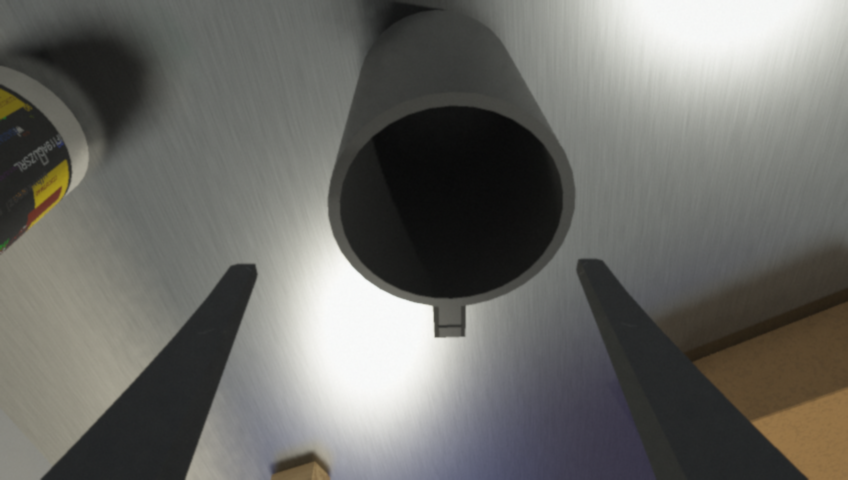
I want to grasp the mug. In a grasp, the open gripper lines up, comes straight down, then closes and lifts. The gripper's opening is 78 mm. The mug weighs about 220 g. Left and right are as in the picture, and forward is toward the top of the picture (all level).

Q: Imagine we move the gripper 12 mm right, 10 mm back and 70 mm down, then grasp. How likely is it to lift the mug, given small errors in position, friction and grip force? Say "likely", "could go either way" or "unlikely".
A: likely

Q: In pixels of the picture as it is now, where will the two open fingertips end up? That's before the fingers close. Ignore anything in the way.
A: (341, 174) and (555, 171)

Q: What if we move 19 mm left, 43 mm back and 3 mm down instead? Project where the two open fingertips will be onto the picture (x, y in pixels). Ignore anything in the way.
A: (218, 380) and (484, 376)

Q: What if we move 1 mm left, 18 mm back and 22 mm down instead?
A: (280, 271) and (543, 267)

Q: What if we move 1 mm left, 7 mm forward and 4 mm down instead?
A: (250, 234) and (573, 230)

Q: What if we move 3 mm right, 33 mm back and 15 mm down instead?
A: (297, 325) and (556, 321)
